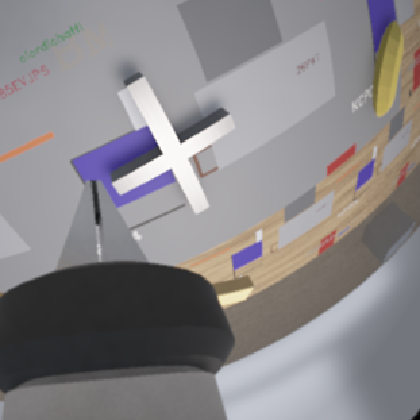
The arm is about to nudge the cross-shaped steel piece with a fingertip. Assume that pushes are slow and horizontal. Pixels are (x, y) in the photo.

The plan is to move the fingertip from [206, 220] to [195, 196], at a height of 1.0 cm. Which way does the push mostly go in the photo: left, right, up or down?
up

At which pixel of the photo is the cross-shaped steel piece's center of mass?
[172, 151]

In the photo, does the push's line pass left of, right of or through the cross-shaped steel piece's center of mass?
Through it

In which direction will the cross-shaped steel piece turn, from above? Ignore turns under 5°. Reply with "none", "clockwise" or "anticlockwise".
none
